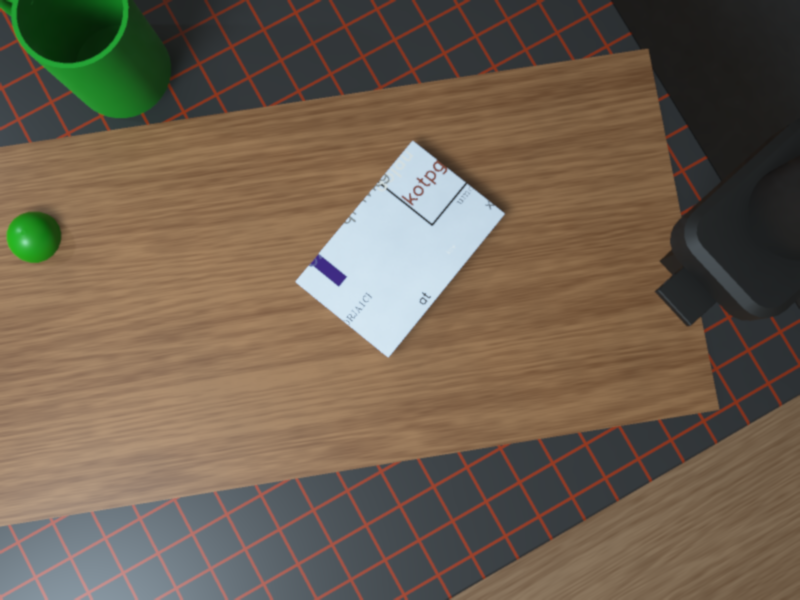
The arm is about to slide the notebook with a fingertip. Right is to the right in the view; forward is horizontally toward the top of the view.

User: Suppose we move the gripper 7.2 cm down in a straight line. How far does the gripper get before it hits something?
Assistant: About 6.6 cm
